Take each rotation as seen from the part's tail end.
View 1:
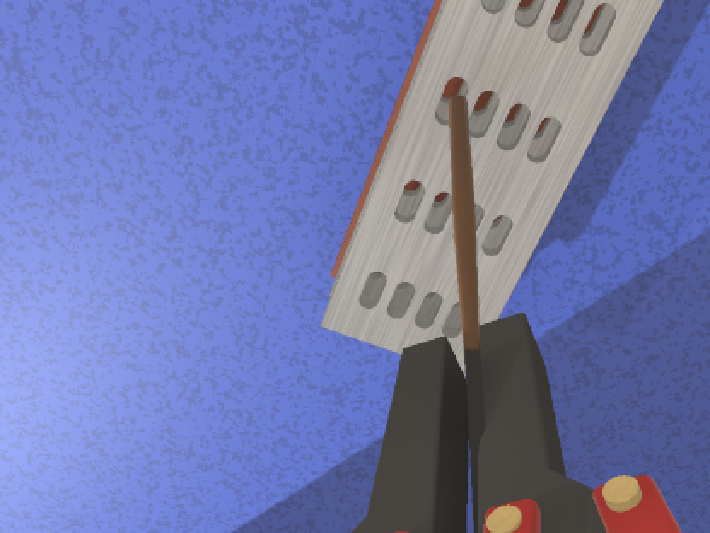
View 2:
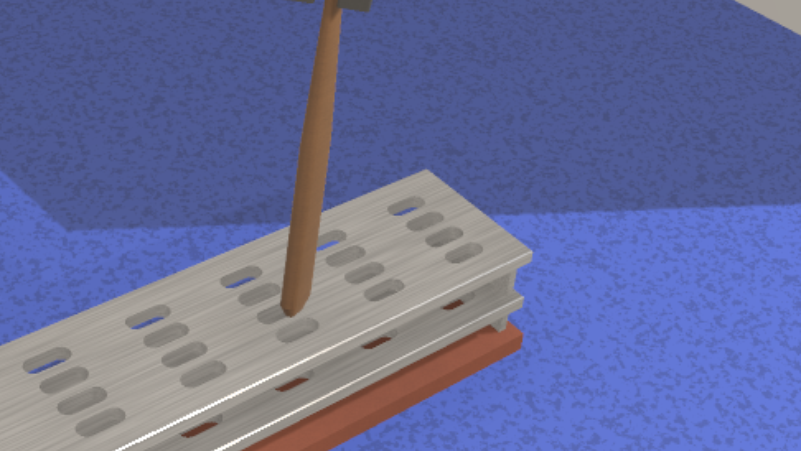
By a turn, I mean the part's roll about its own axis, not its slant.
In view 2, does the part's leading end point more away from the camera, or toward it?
away

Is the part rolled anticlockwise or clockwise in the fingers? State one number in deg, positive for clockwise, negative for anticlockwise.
18

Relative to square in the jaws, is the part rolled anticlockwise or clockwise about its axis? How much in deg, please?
18° clockwise
